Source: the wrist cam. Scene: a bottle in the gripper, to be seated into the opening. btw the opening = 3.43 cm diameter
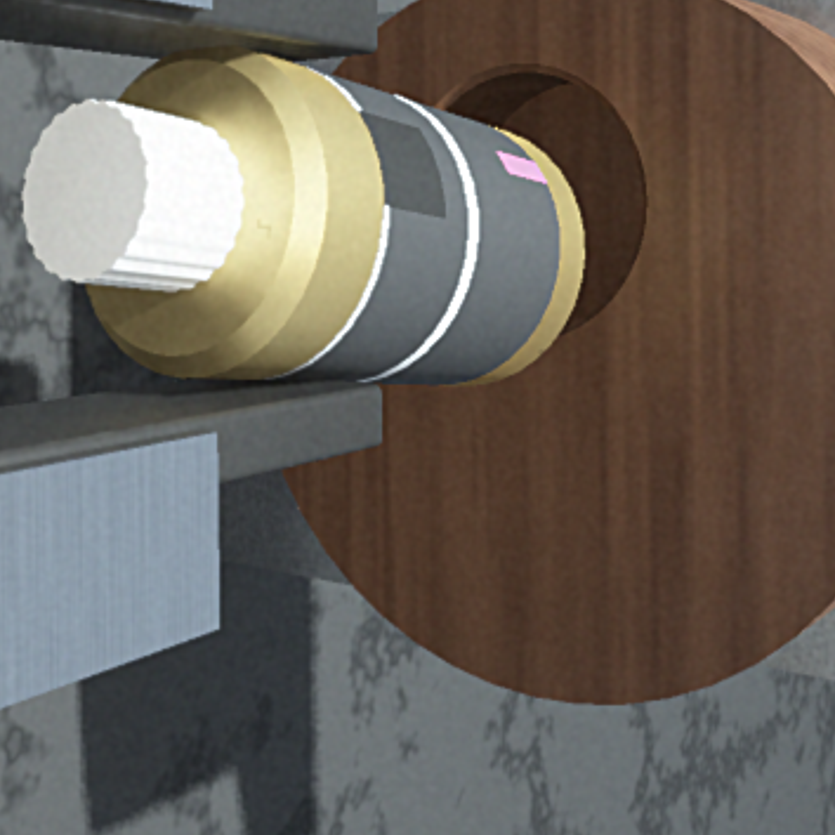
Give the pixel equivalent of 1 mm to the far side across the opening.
6.8
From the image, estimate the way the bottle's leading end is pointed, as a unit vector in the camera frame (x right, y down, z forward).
[0.62, 0.11, 0.78]
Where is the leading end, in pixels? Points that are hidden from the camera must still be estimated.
(474, 257)
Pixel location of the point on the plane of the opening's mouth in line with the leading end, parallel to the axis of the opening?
(513, 254)
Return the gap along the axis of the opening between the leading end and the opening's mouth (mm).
10 mm
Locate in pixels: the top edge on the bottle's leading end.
(478, 146)
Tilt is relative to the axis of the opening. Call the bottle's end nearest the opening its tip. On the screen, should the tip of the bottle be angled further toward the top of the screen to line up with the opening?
Yes
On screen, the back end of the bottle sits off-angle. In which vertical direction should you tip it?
Down
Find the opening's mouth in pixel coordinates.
(515, 203)
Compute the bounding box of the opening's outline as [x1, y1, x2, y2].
[407, 71, 637, 333]
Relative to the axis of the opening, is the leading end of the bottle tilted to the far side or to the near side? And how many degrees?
0°
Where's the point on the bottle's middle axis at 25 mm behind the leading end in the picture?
(357, 237)
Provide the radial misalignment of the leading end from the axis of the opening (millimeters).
7 mm
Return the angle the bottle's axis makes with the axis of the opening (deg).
7°
